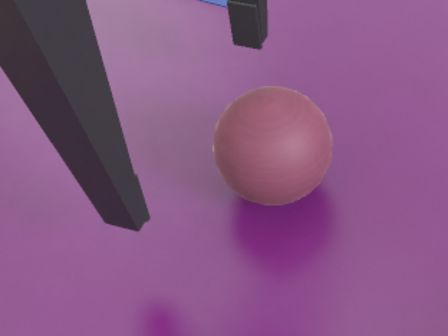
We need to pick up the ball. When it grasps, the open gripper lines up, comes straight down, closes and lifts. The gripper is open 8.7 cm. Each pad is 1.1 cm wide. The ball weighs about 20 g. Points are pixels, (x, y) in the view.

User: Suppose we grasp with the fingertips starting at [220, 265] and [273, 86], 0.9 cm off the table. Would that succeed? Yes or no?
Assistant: Yes
